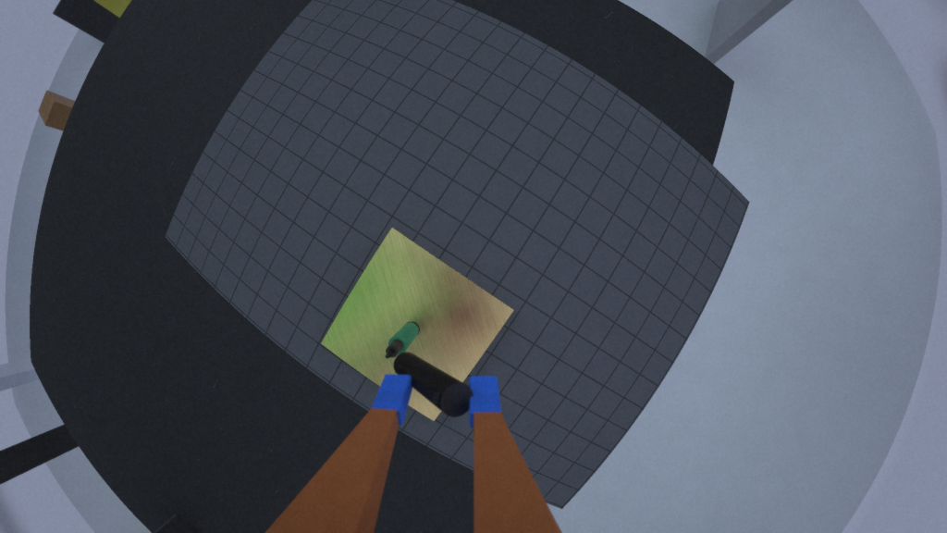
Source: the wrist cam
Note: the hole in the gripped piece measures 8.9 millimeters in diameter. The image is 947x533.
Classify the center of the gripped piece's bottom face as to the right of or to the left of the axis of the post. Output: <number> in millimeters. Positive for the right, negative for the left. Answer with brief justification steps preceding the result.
Leading end at (405, 364), post at (387, 356)
Gap along the axis ≈ 13.6 mm
Pushed straight on, it lands at (410, 356)
Its miss has a component of 23.6 px to the right
Scale that way ≈ 1.9 px/mm
Offset = 23.6 / 1.9 = 12.4 mm
Answer: 12.4

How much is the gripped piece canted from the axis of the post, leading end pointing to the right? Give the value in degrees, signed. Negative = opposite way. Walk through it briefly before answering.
Leading end at (405, 364)
50 mm back along its center line: (453, 397)
If it were straight, that would be at (377, 407)
The difference has a component of 73.0 px to the right
At about 2.93 px/mm, that's 73.0 / 2.93 = 24.9 mm
Its rear end leans asin(24.9 / 50) = 30° that way, so its leading end points to the left
Answer: -30
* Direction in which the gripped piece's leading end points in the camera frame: [-0.50, 0.03, 0.87]
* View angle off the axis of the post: 22 deg
